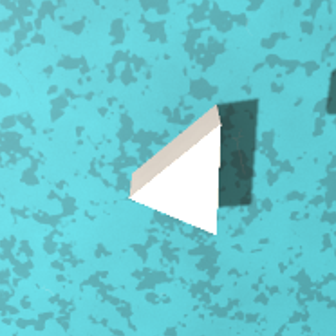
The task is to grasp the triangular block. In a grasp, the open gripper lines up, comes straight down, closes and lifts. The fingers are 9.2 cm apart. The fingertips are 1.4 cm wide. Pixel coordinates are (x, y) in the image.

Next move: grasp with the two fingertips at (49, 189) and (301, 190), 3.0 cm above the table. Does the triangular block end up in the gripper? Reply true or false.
false
